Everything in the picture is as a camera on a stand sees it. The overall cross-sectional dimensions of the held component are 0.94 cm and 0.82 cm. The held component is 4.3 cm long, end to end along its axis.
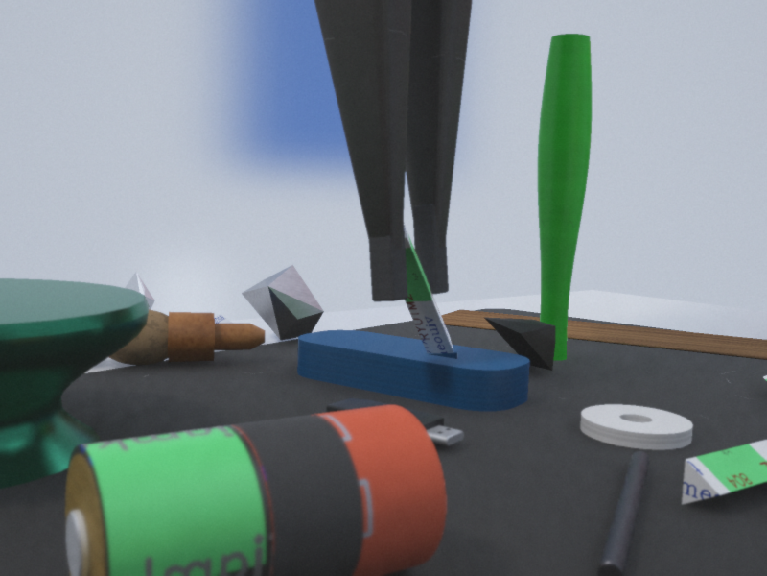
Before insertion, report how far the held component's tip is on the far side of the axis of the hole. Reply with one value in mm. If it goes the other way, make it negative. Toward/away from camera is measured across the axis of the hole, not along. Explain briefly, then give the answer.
Lower end at [443, 347], hole at [446, 354]
Gap along the axis ≈ 2.7 mm
Pushed straight in, it lands at [443, 355]
Its miss has a component of 1.3 px to the near side
Scale that way ≈ 0.61 px/mm
Offset = 1.3 / 0.61 = 2.1 mm
Answer: -2.1
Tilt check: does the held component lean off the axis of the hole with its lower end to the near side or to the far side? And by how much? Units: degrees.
Far side, 28 degrees
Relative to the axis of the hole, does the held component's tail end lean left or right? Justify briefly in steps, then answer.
Lower end at [443, 347]
30 mm back along its center line: [411, 269]
If it were straight, that would be at [447, 250]
The difference has a component of 34.4 px left
At about 3.35 px/mm, that's 34.4 / 3.35 = 10.3 mm
Its tail end leans asin(10.3 / 30) = 20° that way, so its lower end points right
Answer: Left
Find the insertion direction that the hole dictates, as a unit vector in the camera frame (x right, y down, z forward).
[-0.04, 0.99, 0.11]
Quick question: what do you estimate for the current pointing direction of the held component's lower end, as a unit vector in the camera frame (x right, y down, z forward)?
[0.35, 0.79, 0.50]
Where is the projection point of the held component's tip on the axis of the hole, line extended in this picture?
[447, 346]
